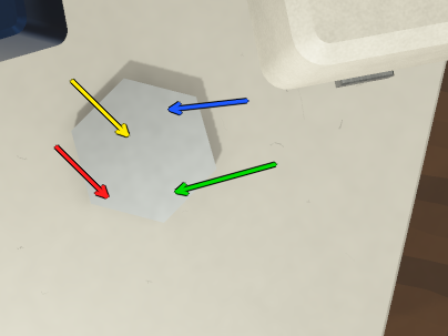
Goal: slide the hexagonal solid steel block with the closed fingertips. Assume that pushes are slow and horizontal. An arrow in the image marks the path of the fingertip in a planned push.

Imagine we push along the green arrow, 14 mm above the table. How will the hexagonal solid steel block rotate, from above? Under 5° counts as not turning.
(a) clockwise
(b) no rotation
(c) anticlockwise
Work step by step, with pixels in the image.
The push goes from [274, 164] to [177, 191].
In the image, it goes mostly left.
The center of mass is at [143, 150].
The push's line passes below the center of mass.
Pushing left, below the center of mass, turns it clockwise.
Answer: a
